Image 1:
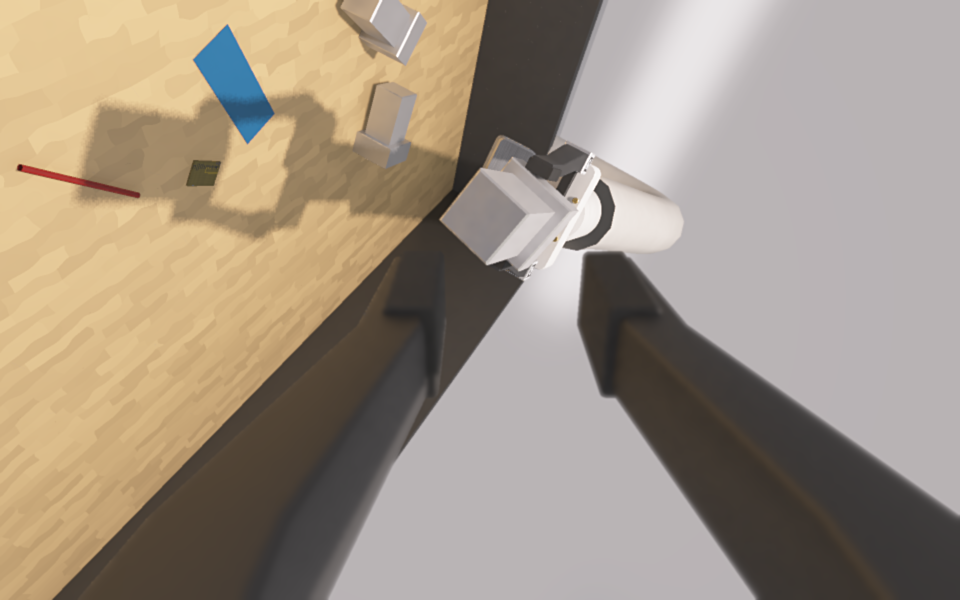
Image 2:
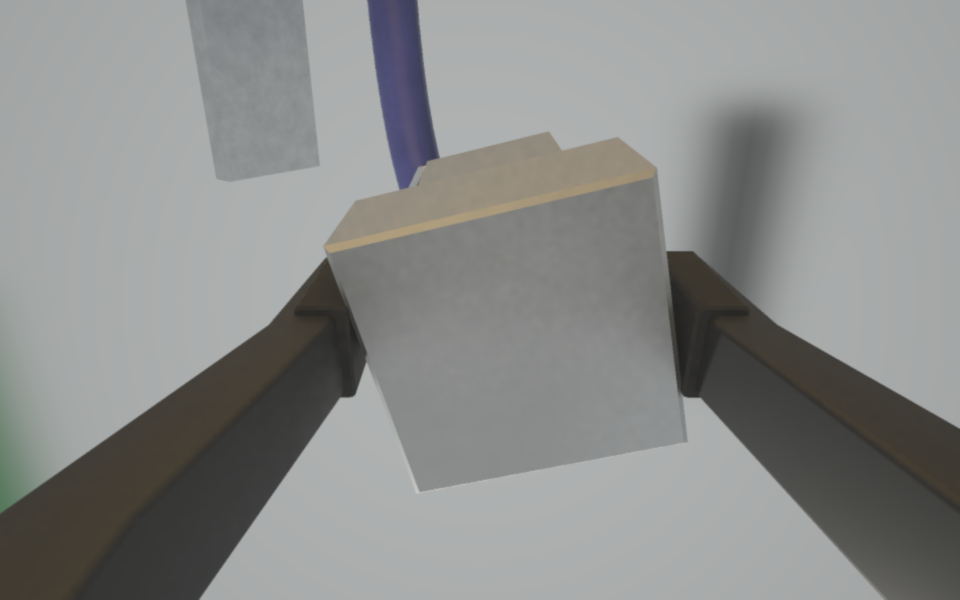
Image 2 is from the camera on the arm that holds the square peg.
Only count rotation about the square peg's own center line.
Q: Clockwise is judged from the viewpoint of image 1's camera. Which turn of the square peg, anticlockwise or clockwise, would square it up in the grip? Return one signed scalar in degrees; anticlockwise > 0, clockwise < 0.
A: 14
